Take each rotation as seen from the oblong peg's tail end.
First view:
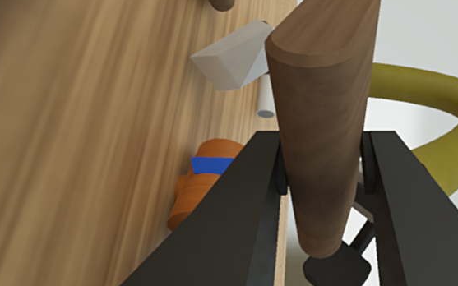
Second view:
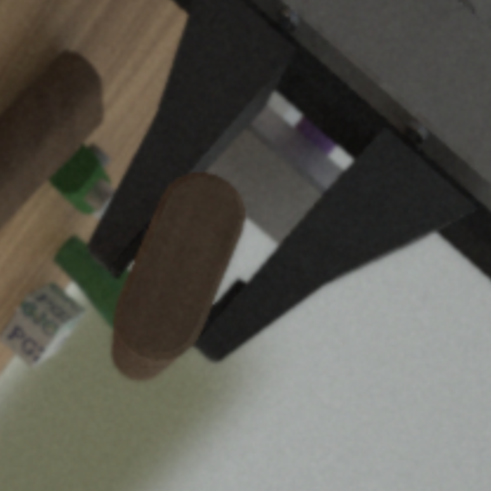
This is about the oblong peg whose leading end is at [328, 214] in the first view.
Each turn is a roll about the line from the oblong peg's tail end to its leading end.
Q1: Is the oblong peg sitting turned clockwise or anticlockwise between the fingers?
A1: clockwise
